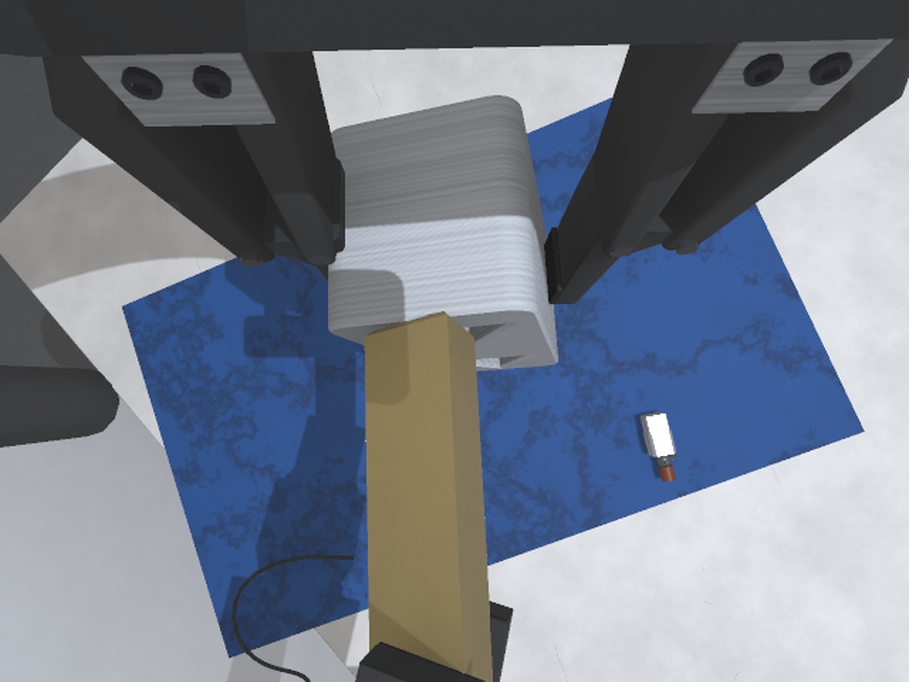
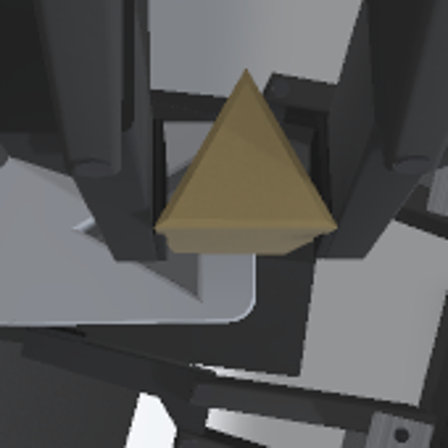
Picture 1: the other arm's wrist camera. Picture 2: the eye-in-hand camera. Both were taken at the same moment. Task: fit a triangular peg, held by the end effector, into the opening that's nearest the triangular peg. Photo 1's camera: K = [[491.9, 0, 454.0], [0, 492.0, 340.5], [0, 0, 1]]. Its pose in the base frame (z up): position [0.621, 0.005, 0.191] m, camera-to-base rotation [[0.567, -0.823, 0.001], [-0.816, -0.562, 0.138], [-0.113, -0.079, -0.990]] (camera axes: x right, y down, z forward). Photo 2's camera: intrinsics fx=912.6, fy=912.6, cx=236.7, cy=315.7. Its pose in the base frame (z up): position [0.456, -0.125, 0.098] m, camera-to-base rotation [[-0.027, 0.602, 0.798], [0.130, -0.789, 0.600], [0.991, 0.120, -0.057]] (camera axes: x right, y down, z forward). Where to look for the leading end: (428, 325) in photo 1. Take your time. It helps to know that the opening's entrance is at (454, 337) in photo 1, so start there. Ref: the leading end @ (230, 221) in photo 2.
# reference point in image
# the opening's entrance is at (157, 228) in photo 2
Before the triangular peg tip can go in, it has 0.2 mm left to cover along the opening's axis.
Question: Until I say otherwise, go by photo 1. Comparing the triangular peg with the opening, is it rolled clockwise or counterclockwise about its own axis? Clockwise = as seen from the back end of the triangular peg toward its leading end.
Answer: counterclockwise

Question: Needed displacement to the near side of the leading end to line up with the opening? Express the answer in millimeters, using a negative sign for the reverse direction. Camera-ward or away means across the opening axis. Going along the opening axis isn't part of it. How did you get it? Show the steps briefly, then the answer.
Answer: Leading end at (428, 325), opening at (454, 337)
Gap along the axis ≈ 0.2 mm
Pushed straight in, it lands at (428, 324)
Its miss has a component of 13.7 px to the near side
Scale that way ≈ 0.82 px/mm
Offset = 13.7 / 0.82 = 16.7 mm
Answer: -16.7

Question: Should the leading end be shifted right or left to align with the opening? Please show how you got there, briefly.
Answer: Leading end at (428, 325), opening at (454, 337)
Gap along the axis ≈ 0.2 mm
Pushed straight in, it lands at (428, 324)
Its miss has a component of 24.8 px left
Scale that way ≈ 4.09 px/mm
Offset = 24.8 / 4.09 = 6.1 mm
Answer: right
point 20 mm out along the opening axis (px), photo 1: (457, 414)
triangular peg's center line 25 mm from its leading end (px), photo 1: (432, 437)
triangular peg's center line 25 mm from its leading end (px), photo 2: (233, 213)
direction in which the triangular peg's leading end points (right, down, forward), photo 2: [-0.03, -0.03, 1.00]
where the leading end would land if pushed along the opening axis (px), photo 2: (229, 221)

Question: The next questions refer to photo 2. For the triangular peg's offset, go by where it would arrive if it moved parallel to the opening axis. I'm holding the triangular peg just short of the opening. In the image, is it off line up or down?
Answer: up
